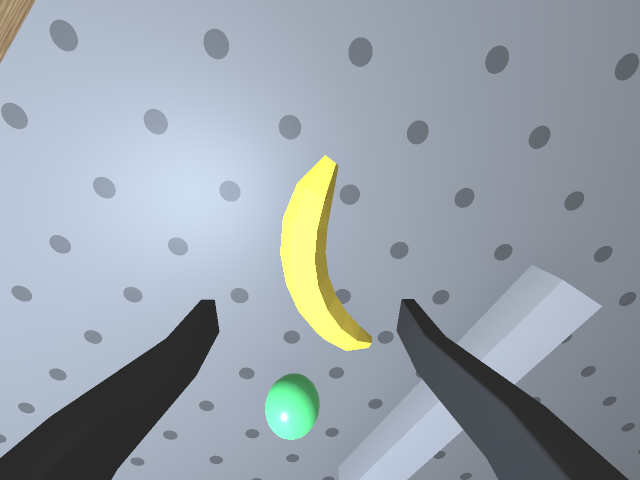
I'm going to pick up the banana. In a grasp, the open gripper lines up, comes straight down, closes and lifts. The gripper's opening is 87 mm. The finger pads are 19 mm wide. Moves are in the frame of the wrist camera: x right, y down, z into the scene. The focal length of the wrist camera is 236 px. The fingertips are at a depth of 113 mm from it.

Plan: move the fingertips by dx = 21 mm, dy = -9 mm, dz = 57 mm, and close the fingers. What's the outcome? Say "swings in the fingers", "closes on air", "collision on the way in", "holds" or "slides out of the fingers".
holds

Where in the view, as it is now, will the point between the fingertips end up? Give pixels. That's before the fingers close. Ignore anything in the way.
(342, 277)

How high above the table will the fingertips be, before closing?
8 mm

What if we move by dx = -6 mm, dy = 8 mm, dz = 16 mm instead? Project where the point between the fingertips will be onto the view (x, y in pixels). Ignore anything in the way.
(300, 321)

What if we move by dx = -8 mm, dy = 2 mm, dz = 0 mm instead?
(292, 320)
